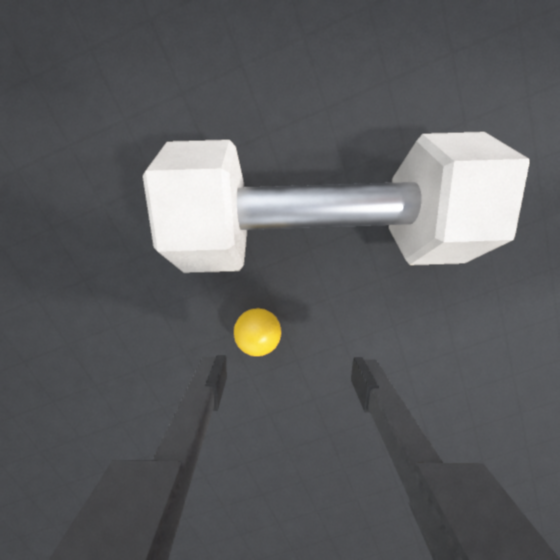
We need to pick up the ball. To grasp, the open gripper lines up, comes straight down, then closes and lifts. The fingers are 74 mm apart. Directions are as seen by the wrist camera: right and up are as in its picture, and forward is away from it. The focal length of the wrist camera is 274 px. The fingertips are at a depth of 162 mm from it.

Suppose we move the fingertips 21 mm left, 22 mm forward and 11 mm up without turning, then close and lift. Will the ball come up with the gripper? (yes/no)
no
